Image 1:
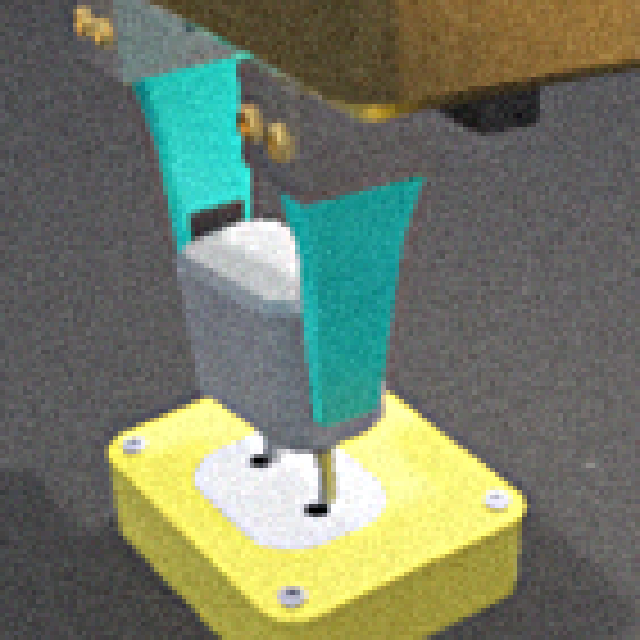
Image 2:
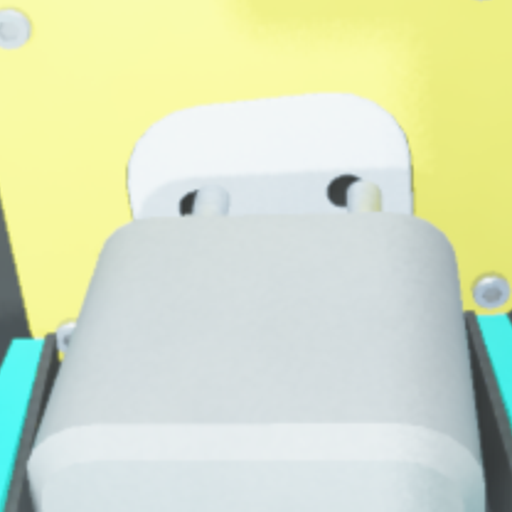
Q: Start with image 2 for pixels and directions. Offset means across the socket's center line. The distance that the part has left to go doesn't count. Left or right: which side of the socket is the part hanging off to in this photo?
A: right

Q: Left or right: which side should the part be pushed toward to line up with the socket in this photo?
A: left

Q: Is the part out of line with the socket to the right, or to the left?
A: right

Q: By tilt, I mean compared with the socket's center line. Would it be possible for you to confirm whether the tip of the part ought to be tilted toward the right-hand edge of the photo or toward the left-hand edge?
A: It ought to be tilted toward the left-hand edge.

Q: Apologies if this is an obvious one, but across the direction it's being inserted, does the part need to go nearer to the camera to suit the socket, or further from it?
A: further

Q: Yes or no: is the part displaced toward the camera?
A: Yes

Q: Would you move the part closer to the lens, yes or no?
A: No

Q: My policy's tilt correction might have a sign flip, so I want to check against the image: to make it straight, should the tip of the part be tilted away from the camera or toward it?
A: The tip should be tilted away from the camera.

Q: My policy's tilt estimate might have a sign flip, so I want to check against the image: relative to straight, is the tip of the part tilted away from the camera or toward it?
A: The tip is tilted toward the camera.

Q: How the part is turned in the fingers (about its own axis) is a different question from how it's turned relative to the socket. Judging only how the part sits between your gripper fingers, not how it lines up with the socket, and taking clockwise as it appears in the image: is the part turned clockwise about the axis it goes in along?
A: No

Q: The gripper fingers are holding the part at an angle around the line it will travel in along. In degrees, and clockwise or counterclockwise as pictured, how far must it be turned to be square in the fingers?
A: 3.4 degrees, clockwise

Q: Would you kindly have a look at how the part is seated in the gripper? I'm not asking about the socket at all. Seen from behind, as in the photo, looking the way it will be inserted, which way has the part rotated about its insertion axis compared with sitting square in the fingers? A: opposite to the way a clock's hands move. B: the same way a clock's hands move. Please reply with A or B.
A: A
